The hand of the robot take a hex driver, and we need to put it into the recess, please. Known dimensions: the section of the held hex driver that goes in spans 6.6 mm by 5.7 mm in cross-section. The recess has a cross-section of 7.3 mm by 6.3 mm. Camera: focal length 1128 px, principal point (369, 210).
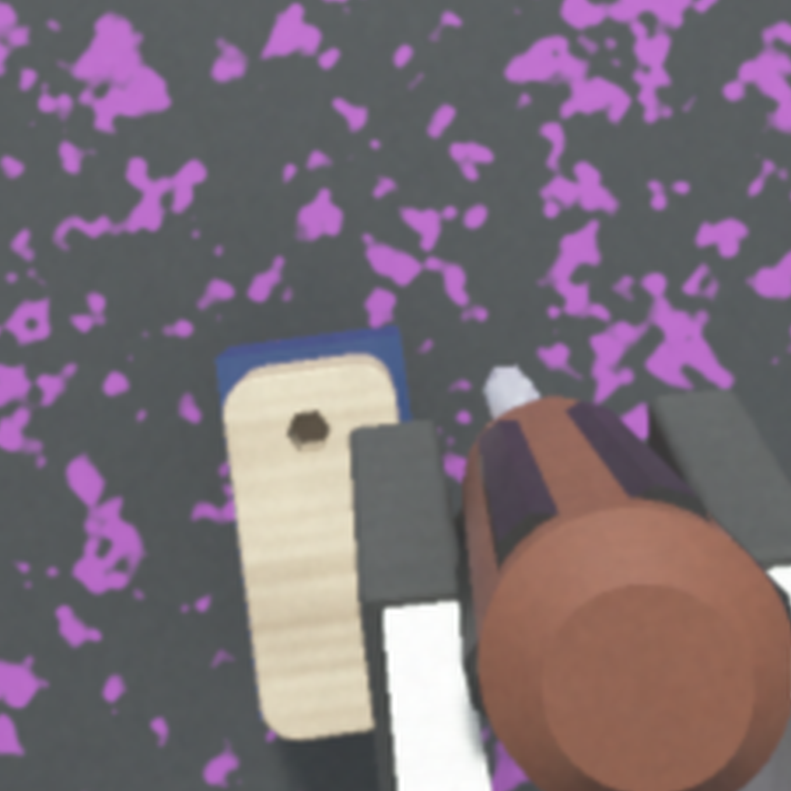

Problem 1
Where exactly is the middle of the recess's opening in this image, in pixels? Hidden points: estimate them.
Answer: (308, 431)
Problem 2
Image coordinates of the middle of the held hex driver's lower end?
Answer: (506, 386)
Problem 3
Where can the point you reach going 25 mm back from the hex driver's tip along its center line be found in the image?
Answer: (518, 412)
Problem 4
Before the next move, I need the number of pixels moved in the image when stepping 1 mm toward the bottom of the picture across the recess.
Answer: 6.5
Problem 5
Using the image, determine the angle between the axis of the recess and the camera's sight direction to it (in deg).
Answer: 10 degrees
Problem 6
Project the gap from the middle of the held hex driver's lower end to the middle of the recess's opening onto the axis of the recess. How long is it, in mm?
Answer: Can't tell exactly when looking along the axis: about 0 to 15 mm. A side view would settle it.
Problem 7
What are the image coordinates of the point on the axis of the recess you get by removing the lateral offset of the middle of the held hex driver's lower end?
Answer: (306, 440)
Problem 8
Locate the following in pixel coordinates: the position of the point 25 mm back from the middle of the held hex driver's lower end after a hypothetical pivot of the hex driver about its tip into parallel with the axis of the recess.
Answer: (531, 411)
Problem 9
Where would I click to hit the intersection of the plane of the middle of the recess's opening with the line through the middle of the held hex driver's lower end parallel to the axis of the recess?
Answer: (499, 379)
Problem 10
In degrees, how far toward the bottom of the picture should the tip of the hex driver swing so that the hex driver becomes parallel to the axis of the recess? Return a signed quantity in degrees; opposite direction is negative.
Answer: 0
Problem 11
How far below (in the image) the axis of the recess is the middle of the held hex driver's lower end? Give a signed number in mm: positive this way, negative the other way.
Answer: -8.0
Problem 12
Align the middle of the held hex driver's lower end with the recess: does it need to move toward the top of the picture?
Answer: No
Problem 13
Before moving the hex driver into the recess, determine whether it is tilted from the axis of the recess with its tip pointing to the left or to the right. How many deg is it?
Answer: Right, 4 degrees
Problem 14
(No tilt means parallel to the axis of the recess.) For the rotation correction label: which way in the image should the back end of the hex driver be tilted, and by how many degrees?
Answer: Right, 4°
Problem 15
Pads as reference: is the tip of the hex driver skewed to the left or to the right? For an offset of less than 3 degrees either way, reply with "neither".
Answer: Right
